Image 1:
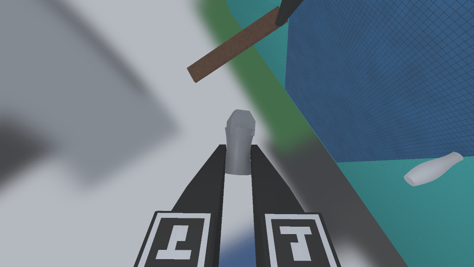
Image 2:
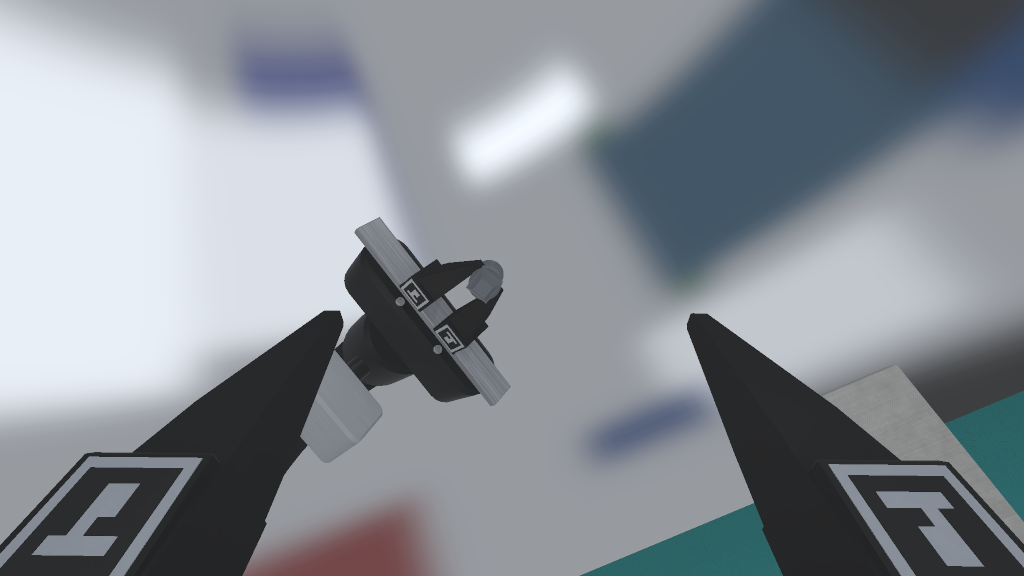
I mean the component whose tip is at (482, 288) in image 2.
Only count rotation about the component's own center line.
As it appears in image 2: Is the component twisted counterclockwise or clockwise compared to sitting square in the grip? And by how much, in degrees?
counterclockwise, 14°
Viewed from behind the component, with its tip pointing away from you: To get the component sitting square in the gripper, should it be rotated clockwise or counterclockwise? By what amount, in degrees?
counterclockwise, 14°
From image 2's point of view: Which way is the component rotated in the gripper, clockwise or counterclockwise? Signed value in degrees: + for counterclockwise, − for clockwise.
+14
